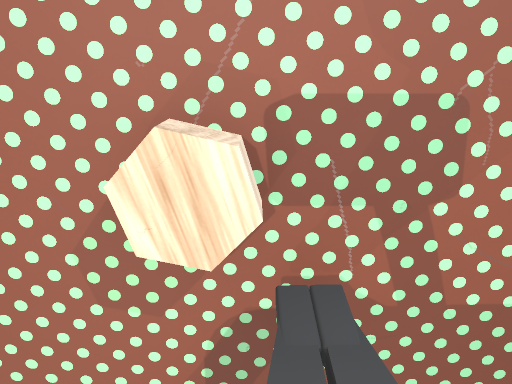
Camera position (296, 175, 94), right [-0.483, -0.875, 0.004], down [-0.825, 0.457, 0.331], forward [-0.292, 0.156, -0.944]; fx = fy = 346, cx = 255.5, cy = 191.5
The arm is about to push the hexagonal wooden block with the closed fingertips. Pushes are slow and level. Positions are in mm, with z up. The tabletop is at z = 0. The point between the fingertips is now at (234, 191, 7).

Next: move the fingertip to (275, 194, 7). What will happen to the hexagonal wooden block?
It slides, and turns counterclockwise by about 15° (seen from above).

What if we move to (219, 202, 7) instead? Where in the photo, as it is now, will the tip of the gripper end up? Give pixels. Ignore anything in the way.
(298, 344)

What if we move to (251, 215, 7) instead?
(210, 283)

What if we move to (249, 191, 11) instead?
(287, 263)
